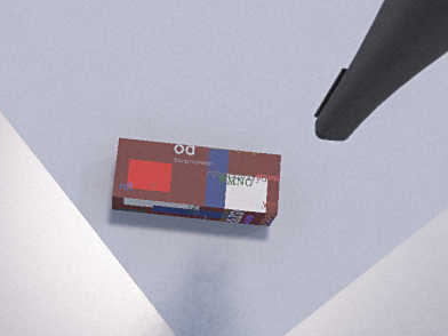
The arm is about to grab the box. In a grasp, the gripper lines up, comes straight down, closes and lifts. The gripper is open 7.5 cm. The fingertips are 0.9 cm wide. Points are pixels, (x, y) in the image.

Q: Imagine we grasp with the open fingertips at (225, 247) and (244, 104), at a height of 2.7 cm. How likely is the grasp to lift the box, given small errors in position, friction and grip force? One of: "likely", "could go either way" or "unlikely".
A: unlikely
